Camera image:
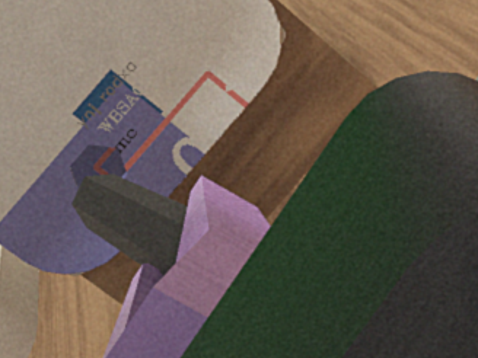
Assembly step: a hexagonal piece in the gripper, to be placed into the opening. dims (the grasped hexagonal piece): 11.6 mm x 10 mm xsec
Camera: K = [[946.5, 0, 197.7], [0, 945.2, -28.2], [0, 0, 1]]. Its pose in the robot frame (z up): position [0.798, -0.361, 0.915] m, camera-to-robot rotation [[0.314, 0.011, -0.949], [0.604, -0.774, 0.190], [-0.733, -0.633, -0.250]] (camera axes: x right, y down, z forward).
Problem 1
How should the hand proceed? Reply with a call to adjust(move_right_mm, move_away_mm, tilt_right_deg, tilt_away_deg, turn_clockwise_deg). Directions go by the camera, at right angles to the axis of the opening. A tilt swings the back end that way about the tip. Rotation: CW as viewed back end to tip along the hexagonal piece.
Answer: adjust(1.1, 1.8, -13, 11, 10)
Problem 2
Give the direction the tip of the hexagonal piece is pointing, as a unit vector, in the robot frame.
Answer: [-0.99, -0.10, -0.01]
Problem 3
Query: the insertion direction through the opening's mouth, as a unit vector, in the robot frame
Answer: [-0.98, 0.20, 0.00]
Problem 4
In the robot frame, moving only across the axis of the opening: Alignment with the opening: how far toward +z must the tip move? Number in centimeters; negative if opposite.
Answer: -0.2
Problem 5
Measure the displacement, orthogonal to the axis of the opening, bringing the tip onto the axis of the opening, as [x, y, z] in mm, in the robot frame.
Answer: [0.0, -0.2, -2.2]
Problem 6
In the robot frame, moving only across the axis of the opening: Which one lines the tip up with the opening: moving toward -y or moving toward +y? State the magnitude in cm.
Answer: 0.0 cm
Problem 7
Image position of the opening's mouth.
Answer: [98, 170]
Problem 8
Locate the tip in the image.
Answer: [99, 200]
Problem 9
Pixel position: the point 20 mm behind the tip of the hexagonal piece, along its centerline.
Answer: [129, 217]
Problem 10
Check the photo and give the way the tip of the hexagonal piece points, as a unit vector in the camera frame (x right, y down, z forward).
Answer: [-0.37, 0.07, 0.93]
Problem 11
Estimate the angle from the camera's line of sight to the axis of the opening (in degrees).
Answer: 21.8
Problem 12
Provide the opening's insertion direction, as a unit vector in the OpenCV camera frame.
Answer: [-0.19, -0.16, 0.97]
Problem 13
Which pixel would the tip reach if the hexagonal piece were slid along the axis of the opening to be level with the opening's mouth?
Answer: [91, 164]
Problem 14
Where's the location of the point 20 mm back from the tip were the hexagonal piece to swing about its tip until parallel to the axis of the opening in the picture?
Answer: [109, 245]
